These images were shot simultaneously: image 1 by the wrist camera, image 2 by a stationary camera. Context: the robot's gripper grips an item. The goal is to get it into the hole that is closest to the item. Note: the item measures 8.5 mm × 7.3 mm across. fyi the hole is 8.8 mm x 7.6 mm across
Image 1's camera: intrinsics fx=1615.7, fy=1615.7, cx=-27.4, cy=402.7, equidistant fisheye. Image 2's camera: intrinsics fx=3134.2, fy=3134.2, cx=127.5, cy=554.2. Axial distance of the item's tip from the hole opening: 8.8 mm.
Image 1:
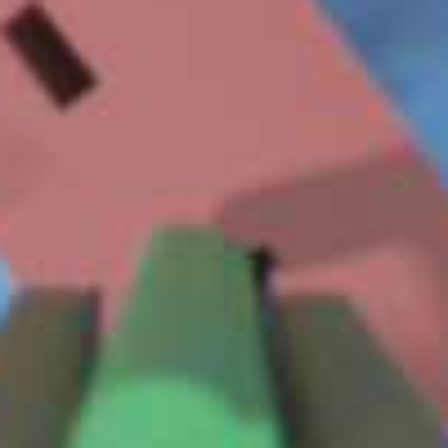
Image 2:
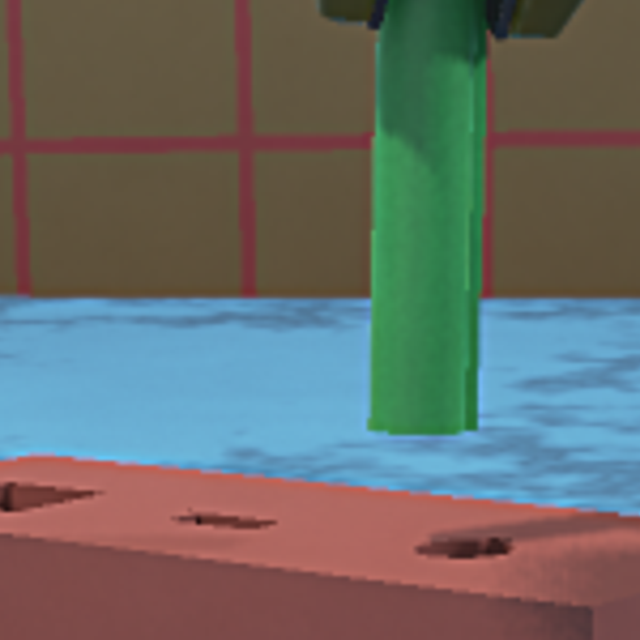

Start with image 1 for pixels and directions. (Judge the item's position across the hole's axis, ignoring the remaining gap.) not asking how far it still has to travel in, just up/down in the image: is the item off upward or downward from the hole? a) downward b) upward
b
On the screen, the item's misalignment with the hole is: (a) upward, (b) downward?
(a) upward
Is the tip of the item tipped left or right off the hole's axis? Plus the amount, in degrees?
left, 3°
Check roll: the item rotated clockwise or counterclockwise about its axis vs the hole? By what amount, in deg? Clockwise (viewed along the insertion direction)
clockwise, 24°
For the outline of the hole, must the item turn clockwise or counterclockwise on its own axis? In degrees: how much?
counterclockwise, 24°
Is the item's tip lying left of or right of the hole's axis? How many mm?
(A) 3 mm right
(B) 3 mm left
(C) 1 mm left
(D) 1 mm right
B
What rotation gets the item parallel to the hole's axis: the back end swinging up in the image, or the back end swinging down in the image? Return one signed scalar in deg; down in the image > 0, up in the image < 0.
2
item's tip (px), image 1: [183, 269]
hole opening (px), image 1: [224, 288]
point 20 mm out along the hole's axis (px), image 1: [212, 341]
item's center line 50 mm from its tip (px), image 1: [164, 425]
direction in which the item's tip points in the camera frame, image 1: [0.14, -0.22, 0.96]
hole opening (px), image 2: [464, 549]
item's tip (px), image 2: [415, 430]
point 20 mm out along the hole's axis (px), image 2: [461, 284]
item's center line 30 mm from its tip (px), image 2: [426, 29]
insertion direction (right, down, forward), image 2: [0.03, 0.98, 0.18]
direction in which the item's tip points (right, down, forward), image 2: [-0.01, 0.99, 0.14]
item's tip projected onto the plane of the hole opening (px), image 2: [417, 544]
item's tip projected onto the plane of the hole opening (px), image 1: [190, 250]
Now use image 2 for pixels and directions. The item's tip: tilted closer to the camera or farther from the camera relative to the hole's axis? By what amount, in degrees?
closer, 3°
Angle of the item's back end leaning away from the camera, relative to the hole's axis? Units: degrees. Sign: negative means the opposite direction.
3
